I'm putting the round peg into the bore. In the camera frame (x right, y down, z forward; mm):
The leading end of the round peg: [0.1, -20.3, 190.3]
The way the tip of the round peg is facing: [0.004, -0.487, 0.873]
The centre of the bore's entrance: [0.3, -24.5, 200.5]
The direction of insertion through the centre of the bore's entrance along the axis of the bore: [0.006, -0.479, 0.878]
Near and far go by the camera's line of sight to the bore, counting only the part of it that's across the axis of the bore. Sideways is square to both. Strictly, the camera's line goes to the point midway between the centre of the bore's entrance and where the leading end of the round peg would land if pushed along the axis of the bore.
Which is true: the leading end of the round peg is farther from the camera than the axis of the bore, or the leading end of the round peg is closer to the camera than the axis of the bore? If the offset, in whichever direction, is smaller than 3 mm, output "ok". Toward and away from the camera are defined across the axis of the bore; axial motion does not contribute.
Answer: ok

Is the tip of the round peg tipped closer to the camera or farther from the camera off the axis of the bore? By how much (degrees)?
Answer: Closer, 1 degree

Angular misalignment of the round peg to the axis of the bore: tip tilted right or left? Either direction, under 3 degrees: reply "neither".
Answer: neither
